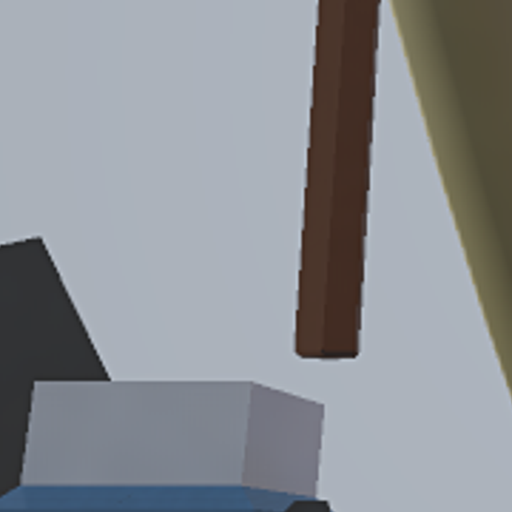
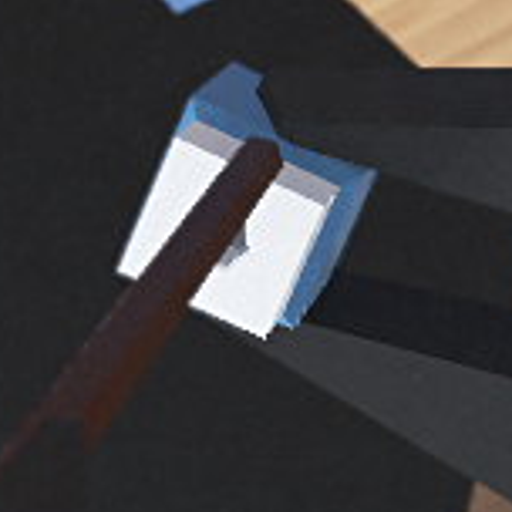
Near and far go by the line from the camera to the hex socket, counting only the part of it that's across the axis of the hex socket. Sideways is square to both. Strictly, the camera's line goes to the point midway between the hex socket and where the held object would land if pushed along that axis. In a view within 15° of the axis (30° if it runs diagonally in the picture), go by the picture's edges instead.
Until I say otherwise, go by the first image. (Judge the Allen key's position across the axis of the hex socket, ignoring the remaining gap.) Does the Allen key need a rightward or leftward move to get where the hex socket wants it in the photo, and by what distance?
Leftward, 8.6 mm
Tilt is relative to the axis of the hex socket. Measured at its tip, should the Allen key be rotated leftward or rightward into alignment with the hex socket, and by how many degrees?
Leftward, 2°
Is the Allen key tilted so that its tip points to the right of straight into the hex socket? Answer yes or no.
yes
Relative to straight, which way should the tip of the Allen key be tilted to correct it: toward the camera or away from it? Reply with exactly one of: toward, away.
toward
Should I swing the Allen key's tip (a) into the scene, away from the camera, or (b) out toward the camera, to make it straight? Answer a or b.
b
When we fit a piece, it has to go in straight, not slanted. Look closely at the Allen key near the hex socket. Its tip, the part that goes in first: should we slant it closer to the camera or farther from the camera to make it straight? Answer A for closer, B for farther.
A
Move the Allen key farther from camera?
Yes
